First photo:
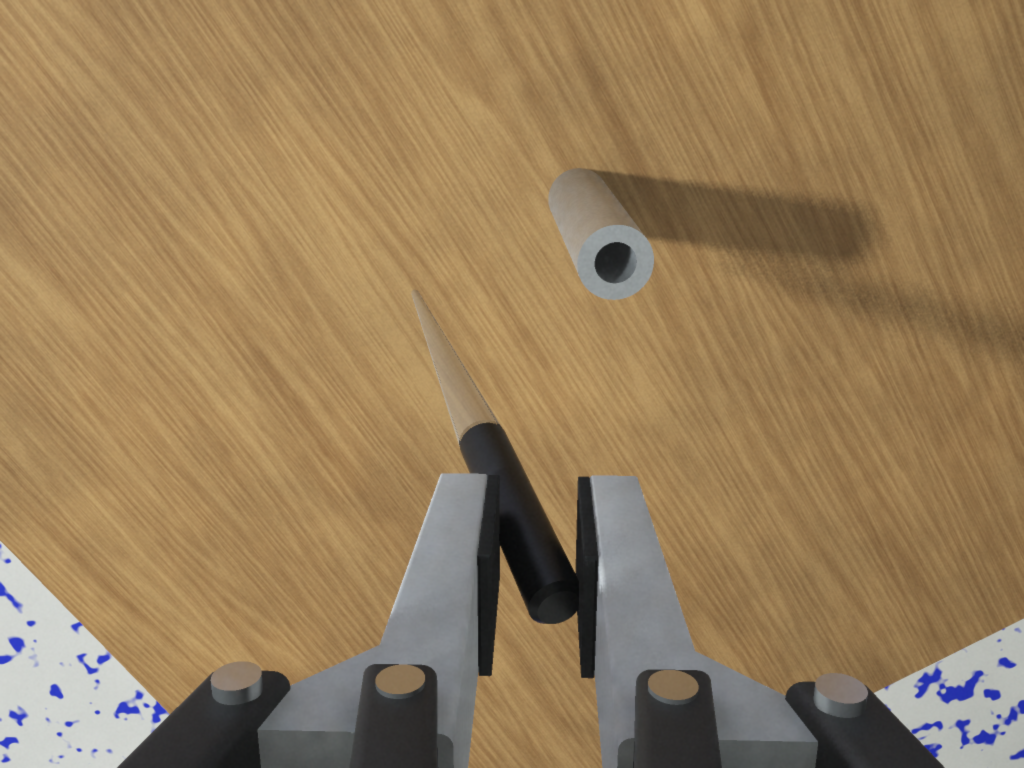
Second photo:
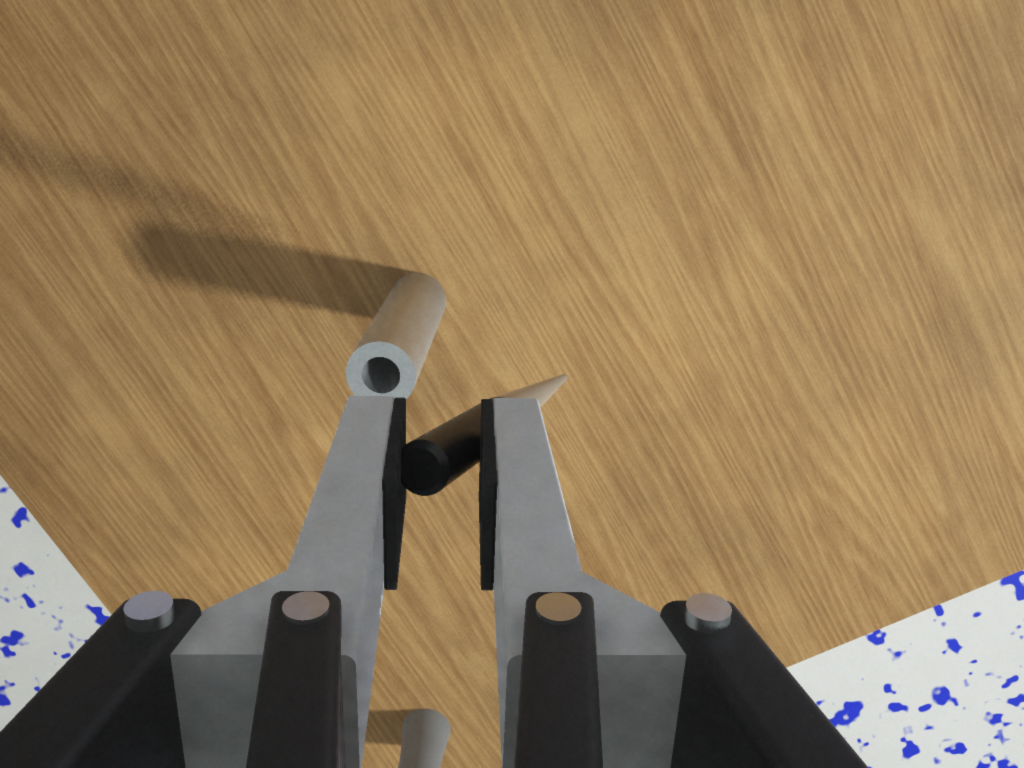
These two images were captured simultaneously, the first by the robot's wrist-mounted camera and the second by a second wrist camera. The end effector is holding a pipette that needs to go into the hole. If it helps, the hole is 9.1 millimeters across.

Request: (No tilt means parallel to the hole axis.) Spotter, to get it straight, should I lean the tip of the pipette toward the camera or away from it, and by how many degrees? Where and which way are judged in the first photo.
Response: Away from the camera, 14°
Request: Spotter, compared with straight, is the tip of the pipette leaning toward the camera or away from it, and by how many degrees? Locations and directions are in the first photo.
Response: Toward the camera, 14°
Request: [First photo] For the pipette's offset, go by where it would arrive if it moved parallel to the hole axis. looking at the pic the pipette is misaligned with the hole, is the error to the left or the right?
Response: to the left
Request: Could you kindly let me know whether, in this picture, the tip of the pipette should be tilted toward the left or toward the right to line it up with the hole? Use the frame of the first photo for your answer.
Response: The tip should be tilted toward the right.
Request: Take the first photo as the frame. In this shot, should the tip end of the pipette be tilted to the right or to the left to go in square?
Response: It should be tilted to the right.
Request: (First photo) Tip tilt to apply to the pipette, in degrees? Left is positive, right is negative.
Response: -11°
